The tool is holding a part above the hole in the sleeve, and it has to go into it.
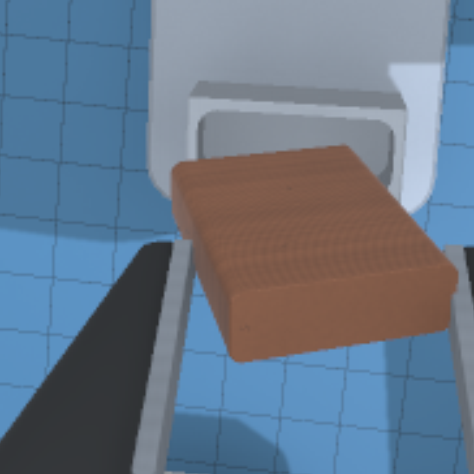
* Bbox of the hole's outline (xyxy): [196, 110, 394, 195]
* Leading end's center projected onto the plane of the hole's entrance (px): (266, 166)
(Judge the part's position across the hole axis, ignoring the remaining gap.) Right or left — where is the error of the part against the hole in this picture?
Left
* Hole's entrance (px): (294, 152)
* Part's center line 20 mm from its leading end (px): (308, 252)
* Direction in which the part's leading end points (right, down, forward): [-0.27, -0.32, 0.91]
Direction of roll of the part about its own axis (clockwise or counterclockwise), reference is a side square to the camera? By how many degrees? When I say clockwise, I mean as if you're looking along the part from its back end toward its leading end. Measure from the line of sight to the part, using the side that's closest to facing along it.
29 deg clockwise
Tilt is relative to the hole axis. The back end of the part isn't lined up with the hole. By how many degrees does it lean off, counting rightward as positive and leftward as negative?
+20°
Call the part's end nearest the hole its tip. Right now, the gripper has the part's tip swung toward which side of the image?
Left
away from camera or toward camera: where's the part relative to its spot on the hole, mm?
away from camera, 2.7 mm
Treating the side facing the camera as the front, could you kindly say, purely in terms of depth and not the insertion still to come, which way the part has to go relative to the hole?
Toward the front
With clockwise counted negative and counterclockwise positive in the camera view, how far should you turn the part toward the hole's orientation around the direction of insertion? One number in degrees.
-3°
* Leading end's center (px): (263, 181)
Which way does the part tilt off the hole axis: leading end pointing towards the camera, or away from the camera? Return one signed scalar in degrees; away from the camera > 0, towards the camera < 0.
-7
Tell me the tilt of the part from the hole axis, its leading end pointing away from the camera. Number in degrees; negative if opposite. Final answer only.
-7
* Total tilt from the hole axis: 21 deg
